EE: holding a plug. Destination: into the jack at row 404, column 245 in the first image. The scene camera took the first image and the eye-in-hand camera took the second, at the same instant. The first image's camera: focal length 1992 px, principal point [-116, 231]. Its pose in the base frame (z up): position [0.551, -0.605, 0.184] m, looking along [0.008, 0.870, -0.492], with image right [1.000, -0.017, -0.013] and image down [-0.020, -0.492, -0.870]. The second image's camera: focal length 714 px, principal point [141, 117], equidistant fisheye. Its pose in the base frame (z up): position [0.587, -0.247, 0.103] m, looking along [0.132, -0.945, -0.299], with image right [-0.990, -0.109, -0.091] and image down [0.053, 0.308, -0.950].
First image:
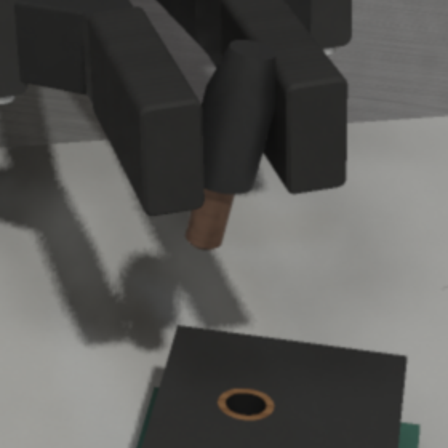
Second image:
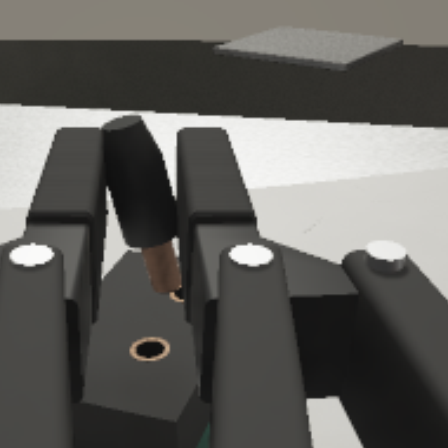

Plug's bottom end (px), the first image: [202, 244]
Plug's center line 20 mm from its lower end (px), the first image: [234, 121]
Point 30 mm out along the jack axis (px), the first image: [262, 225]
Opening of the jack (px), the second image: [149, 349]
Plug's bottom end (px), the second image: [168, 287]
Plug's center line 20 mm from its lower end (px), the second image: [139, 185]
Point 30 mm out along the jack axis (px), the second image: [135, 217]
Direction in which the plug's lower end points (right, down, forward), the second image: [0.25, 0.93, 0.28]
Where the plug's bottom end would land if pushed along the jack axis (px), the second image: [176, 381]
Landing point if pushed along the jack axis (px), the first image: [193, 365]

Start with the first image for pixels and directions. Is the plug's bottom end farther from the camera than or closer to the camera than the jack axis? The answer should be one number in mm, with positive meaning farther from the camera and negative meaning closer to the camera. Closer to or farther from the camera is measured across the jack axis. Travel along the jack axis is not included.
9.1

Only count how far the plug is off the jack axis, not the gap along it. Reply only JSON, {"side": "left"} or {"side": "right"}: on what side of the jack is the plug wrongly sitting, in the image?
{"side": "left"}

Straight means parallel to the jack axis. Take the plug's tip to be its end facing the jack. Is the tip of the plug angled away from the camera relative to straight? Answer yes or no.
no

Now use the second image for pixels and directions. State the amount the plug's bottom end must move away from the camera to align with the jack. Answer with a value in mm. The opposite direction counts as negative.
11.4

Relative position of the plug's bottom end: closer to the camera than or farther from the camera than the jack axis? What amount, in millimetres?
11.4 mm closer
